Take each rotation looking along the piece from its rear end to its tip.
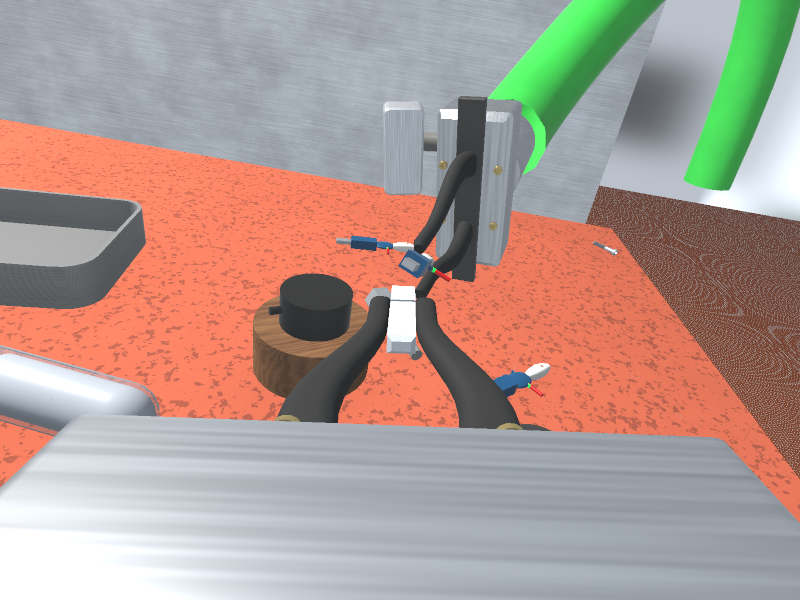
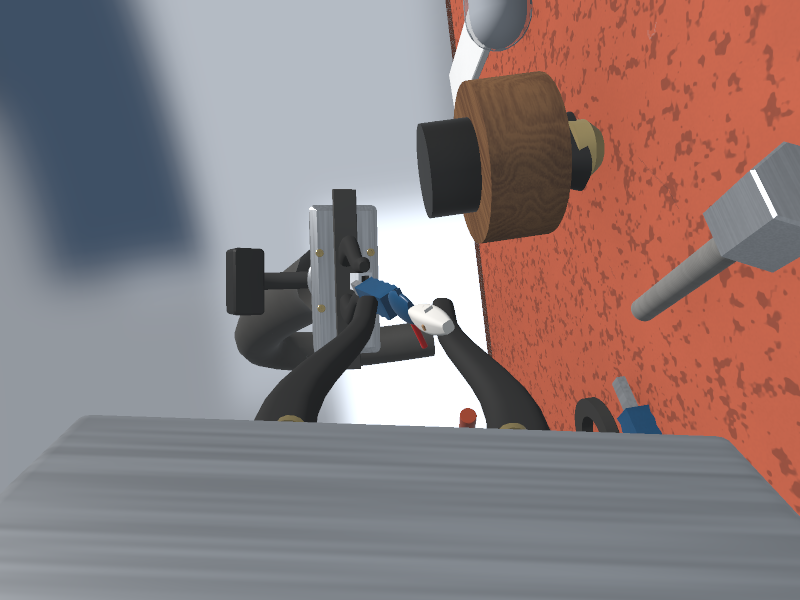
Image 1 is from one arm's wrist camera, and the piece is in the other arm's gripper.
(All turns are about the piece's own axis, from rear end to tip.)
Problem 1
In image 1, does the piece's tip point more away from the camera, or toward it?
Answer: Toward

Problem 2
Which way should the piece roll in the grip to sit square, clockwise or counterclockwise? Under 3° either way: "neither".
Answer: Clockwise

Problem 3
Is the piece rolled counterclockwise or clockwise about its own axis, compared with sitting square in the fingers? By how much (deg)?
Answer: 29° counterclockwise

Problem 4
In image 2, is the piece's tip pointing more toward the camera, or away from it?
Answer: Away
